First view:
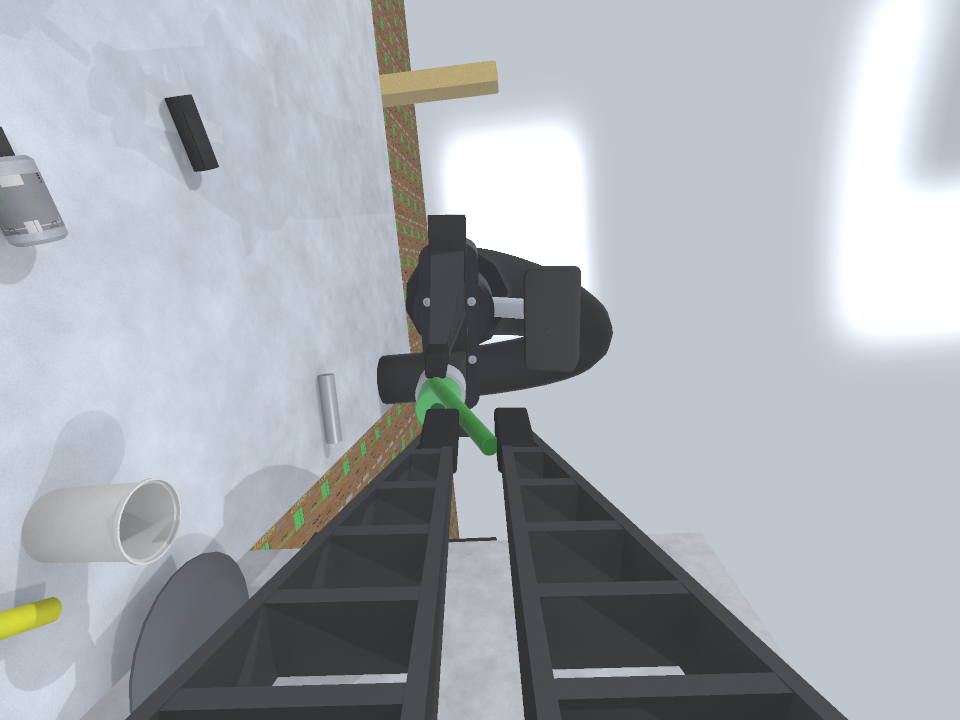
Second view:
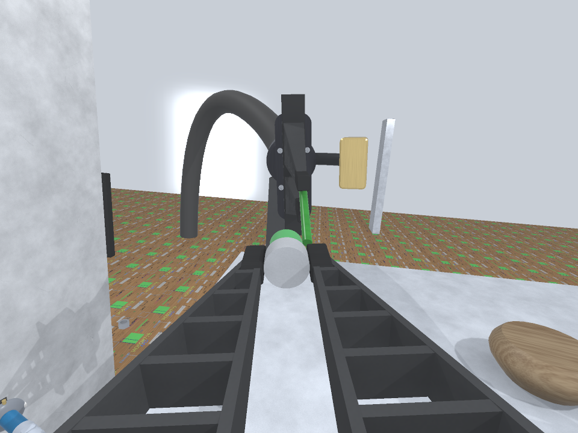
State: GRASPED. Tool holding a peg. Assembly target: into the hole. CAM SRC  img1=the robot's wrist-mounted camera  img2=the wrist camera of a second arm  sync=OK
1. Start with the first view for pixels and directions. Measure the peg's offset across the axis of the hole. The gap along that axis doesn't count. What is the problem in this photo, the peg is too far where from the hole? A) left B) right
A

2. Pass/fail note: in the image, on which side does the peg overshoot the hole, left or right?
Left

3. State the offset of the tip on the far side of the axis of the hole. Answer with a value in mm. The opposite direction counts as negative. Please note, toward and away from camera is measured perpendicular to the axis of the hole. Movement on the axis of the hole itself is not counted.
-10.1

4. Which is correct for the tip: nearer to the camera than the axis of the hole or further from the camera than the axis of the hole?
nearer

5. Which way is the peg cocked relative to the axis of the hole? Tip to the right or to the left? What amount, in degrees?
19° left

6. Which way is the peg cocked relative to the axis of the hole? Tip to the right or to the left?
left

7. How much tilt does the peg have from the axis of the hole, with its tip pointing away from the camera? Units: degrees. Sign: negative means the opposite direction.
5

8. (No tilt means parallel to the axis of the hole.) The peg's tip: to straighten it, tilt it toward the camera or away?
Toward, by 5°.
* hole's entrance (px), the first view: (437, 410)
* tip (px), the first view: (435, 383)
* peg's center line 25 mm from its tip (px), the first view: (458, 409)
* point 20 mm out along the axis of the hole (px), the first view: (433, 436)
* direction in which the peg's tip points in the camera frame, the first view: [-0.36, -0.24, 0.90]
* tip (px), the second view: (307, 242)
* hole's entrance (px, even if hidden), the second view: (286, 244)
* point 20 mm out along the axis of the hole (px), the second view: (285, 229)
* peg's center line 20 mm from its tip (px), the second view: (305, 217)
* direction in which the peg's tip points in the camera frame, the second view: [0.02, 0.60, -0.80]
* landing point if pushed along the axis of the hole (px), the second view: (307, 244)
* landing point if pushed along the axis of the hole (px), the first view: (435, 382)
